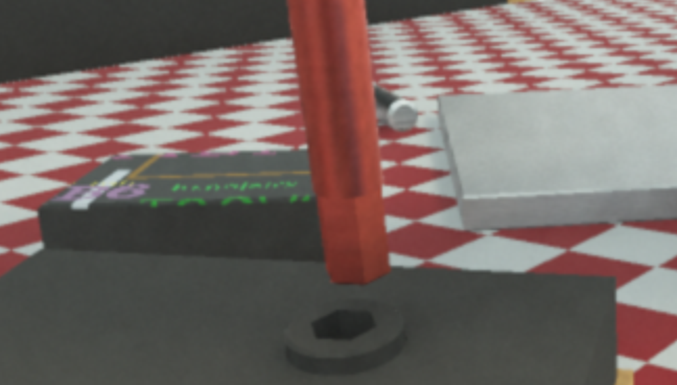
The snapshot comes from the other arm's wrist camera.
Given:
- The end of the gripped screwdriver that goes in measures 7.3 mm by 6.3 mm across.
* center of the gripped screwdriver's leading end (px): (358, 273)
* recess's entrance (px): (343, 324)
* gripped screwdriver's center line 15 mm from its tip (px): (342, 139)
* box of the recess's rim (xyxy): [311, 309, 376, 340]
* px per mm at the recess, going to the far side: 4.3
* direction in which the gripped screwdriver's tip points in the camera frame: [0.05, 0.91, 0.41]
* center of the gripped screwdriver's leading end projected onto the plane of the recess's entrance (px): (363, 311)
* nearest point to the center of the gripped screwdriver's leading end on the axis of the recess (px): (338, 285)
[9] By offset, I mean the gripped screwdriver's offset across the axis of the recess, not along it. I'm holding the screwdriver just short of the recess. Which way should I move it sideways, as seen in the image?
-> Left.
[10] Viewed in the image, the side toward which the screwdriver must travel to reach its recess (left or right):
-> Left
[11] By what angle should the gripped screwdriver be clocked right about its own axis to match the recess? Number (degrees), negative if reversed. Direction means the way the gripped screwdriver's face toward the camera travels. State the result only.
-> -0.5
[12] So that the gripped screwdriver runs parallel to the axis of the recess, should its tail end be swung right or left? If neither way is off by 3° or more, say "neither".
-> neither
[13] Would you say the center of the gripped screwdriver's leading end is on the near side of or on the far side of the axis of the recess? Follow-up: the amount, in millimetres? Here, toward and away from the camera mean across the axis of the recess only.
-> 2.3 mm to the far side
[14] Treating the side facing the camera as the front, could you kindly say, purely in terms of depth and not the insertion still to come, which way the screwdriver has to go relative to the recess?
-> Toward the front
